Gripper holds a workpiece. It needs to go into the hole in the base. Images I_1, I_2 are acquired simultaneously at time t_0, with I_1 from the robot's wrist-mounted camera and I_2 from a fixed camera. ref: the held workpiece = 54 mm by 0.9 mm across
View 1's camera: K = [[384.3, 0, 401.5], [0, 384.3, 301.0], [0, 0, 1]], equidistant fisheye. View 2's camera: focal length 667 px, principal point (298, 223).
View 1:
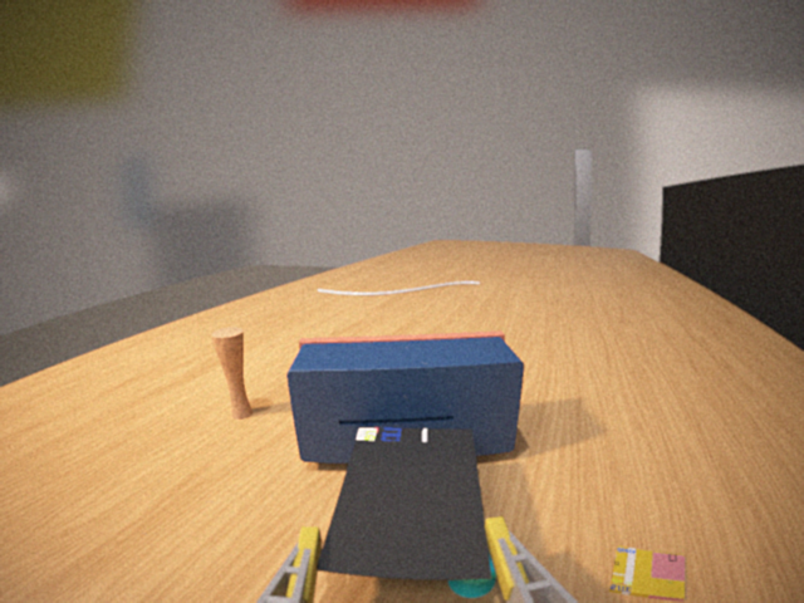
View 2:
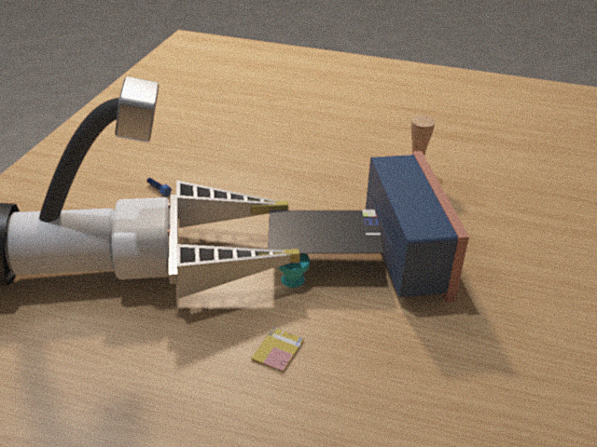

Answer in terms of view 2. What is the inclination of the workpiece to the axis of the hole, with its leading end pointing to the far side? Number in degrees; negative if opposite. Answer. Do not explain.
-6
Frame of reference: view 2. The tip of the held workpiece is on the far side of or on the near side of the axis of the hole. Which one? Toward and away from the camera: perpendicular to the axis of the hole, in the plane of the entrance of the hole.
near side
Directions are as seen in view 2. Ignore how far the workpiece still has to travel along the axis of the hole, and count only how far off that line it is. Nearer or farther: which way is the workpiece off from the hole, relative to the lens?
Nearer
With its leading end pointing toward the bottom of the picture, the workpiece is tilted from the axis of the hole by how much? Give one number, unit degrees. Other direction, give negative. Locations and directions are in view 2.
+4
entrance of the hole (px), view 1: (396, 421)
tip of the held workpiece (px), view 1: (415, 429)
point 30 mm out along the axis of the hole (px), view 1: (399, 458)
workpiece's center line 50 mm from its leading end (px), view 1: (409, 501)
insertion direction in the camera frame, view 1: [-0.05, -0.24, 0.97]
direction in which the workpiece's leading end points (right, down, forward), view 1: [0.08, -0.26, 0.96]
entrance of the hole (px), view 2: (381, 220)
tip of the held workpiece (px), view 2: (379, 230)
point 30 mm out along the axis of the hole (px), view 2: (344, 223)
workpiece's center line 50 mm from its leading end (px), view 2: (315, 231)
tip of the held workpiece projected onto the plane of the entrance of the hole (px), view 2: (384, 230)
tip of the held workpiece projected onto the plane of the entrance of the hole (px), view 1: (415, 425)
